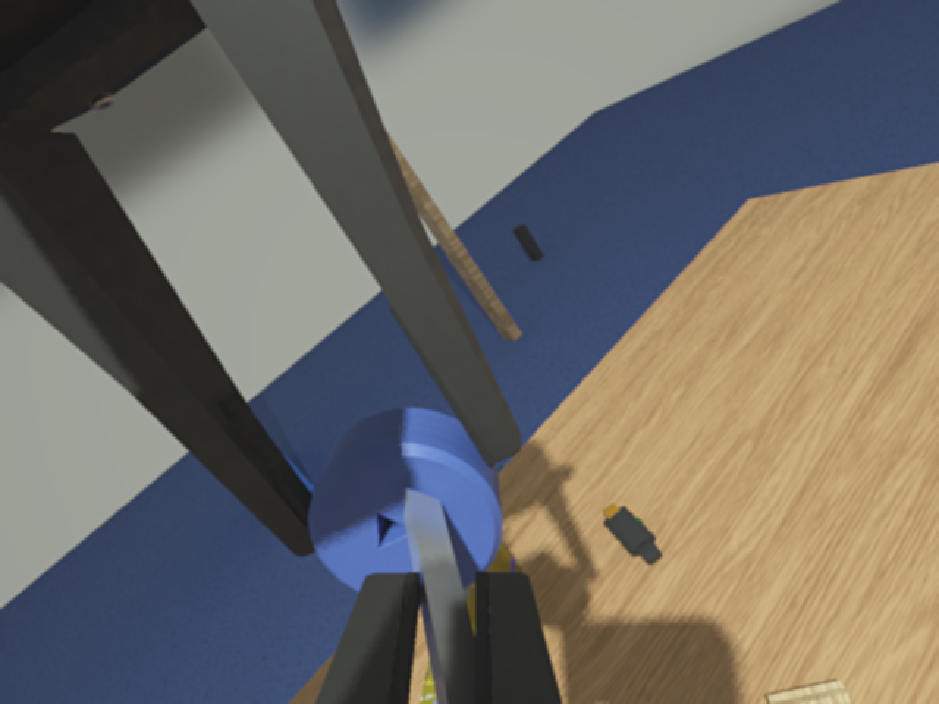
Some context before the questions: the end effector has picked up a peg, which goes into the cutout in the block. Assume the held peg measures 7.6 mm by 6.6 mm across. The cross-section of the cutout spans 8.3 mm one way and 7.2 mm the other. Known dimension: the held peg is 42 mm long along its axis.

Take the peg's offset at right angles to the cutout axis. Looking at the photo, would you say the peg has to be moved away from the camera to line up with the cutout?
Yes
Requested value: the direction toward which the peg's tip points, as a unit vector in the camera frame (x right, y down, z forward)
[-0.22, -0.49, 0.85]
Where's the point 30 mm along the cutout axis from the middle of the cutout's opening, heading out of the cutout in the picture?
[363, 666]
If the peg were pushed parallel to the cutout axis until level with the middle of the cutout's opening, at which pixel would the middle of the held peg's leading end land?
[417, 498]
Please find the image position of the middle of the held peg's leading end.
[416, 502]
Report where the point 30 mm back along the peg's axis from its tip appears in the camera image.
[448, 652]
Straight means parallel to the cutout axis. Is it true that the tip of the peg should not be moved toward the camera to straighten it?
Yes
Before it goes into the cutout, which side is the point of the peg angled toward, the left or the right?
It's angled toward the left.
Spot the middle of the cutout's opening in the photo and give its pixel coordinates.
[390, 531]
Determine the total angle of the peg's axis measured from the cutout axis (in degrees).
16°
